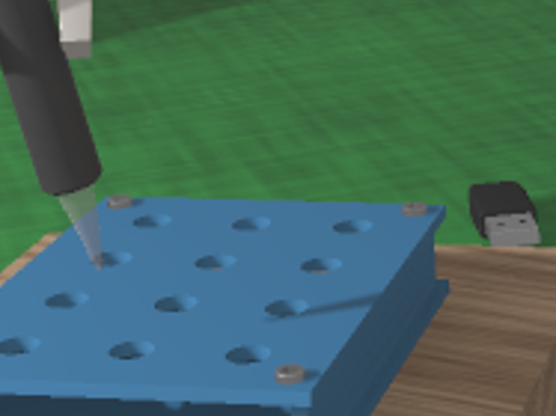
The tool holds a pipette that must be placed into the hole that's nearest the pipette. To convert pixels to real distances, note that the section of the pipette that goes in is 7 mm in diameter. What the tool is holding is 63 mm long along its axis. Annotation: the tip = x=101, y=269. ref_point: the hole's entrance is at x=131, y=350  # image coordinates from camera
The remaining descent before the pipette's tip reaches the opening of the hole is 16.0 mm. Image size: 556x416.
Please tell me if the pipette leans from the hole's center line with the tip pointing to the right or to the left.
right

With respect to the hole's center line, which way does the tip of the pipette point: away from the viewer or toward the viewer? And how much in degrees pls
away, 1 deg
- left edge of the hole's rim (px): x=108, y=352
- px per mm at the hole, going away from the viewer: 2.0
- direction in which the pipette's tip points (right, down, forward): [0.22, 0.94, 0.27]
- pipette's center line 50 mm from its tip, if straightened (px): x=77, y=9
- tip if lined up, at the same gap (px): x=124, y=269
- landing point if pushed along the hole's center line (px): x=108, y=349
